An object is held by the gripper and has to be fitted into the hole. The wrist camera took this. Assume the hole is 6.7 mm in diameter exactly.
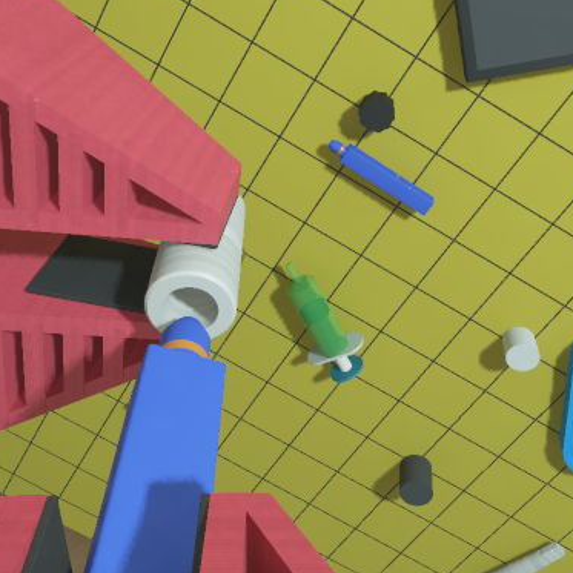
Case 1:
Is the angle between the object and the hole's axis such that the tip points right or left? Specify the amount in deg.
0°
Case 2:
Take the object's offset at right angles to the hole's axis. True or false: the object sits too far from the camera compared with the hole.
True
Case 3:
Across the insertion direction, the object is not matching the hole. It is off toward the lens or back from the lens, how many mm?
Back from the lens, 2.6 mm.
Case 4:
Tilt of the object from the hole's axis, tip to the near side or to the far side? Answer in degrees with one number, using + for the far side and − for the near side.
2
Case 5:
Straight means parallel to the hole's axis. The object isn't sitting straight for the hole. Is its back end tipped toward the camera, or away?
Toward
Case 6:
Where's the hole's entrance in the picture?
[190, 309]
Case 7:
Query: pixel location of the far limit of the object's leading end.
[186, 338]
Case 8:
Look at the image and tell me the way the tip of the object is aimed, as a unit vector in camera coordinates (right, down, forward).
[-0.03, -0.44, 0.90]
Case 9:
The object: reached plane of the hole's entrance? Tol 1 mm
yes
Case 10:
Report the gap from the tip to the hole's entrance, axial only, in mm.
0.2
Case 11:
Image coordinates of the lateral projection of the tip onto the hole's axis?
[190, 310]
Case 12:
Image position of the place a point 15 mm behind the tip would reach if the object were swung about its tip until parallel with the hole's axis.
[170, 428]
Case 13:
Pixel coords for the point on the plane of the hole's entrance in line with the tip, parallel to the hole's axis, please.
[188, 326]
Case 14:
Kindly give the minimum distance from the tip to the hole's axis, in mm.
2.6
